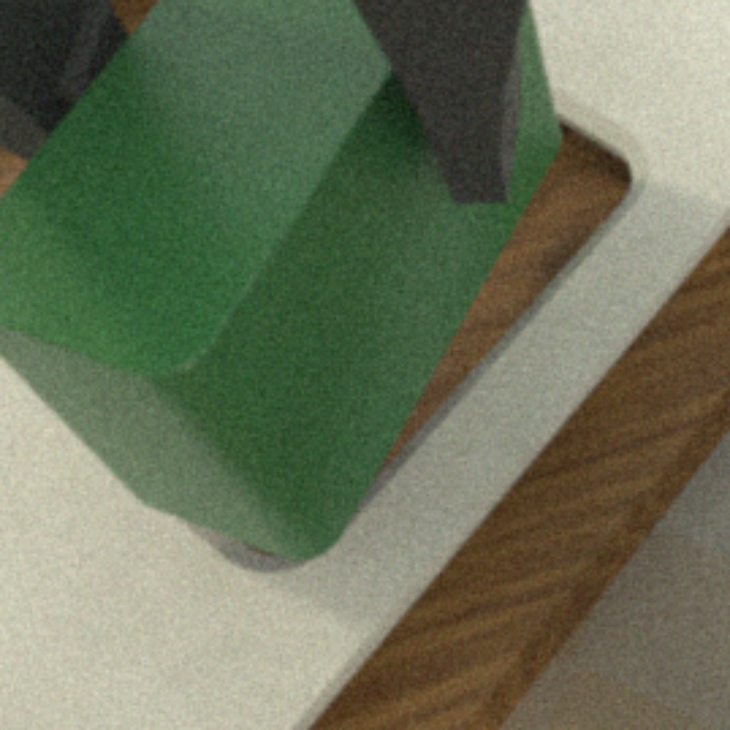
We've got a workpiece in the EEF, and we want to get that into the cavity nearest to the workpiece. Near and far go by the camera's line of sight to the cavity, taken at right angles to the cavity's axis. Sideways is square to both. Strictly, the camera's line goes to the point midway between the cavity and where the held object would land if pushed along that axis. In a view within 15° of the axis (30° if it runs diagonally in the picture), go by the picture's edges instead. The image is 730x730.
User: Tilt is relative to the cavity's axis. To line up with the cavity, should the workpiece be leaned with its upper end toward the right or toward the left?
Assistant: Its upper end should be leaned toward the left.

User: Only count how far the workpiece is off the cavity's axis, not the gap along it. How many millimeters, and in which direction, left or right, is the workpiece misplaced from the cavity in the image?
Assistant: 2.8 mm, left

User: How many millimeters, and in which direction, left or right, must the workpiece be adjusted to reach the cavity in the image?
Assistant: 2.8 mm, right

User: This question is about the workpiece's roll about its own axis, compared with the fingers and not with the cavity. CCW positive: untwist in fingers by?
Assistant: +20°

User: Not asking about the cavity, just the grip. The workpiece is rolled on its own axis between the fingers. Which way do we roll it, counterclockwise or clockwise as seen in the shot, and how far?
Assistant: Counterclockwise, 20°

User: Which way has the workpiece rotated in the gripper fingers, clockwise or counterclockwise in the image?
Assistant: Clockwise

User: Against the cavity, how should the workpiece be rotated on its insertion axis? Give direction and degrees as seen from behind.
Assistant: Clockwise 15°

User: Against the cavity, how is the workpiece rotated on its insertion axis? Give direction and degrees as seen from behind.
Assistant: Anticlockwise 15°

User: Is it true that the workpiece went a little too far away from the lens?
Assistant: No

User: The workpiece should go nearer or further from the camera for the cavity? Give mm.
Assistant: Further, 2.8 mm.
